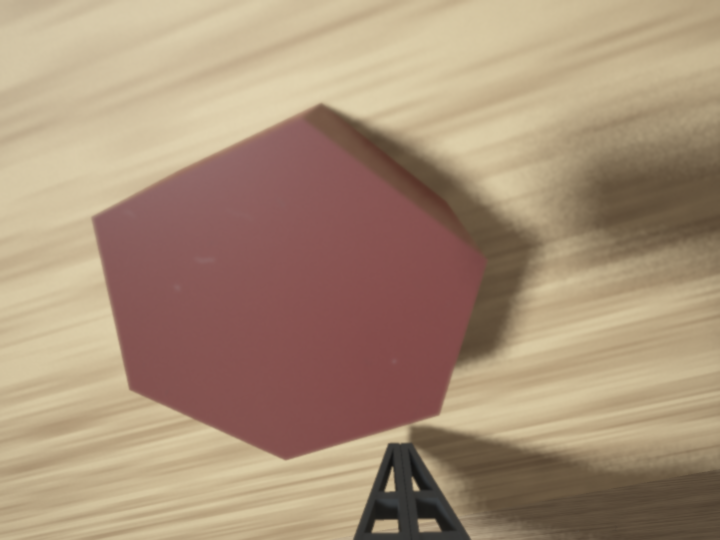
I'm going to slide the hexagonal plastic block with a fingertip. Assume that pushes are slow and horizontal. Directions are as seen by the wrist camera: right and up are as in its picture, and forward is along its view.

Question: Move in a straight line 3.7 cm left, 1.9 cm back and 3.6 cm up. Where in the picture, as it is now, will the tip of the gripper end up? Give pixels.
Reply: [258, 343]

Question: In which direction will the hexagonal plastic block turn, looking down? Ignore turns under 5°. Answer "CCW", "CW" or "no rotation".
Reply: CW
